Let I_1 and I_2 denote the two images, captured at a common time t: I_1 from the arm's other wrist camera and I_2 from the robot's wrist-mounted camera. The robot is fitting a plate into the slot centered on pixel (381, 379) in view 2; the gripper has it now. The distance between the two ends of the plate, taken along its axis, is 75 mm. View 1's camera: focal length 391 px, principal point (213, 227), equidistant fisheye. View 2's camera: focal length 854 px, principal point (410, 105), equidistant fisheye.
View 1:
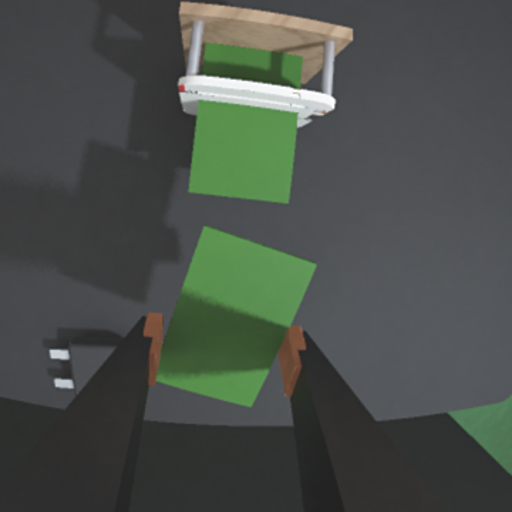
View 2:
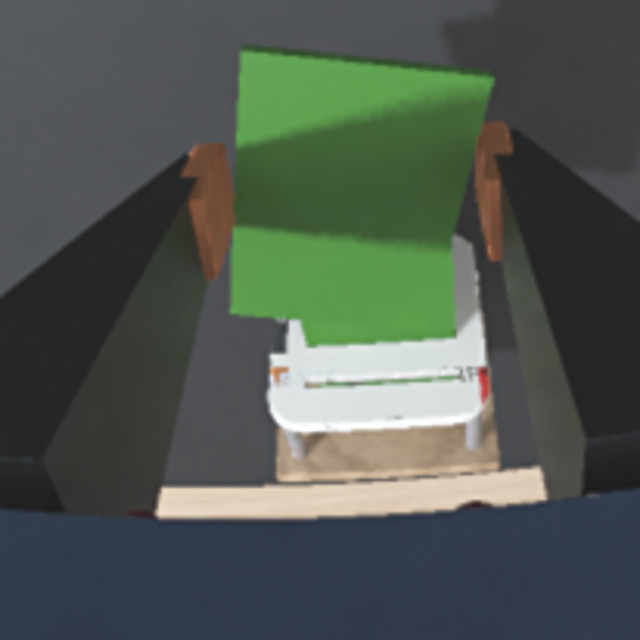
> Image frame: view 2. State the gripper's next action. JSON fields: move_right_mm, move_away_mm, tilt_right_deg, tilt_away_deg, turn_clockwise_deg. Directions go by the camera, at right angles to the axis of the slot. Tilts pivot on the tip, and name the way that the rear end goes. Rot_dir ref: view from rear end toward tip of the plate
{"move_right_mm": 10.8, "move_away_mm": 17.7, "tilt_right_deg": -14, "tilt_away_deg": -3, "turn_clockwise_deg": 0}

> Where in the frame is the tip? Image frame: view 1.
(261, 244)

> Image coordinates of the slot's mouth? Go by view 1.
(253, 99)

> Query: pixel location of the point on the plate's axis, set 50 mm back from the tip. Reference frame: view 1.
(219, 349)

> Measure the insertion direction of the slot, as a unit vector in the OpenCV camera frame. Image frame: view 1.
[0.11, -0.99, -0.11]

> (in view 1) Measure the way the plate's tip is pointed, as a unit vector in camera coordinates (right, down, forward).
[0.33, -0.93, -0.19]

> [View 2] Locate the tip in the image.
(329, 318)

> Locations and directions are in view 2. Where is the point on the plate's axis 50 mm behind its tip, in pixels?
(353, 161)

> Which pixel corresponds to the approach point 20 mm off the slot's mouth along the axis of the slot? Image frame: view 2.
(375, 344)

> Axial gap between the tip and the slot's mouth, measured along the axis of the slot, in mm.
62 mm

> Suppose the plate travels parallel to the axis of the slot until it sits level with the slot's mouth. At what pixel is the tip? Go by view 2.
(357, 433)

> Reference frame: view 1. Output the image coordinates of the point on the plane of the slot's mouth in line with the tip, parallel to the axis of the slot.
(278, 92)
